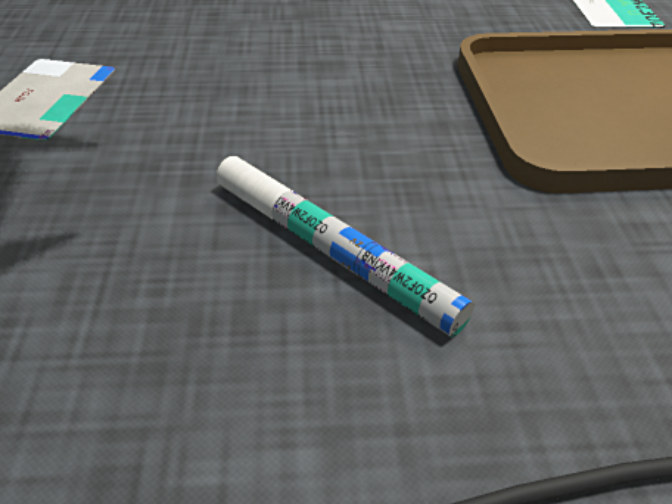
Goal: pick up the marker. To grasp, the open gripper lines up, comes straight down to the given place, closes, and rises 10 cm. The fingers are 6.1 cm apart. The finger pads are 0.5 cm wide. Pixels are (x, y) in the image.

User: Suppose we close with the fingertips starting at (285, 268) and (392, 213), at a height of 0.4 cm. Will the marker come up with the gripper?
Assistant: Yes
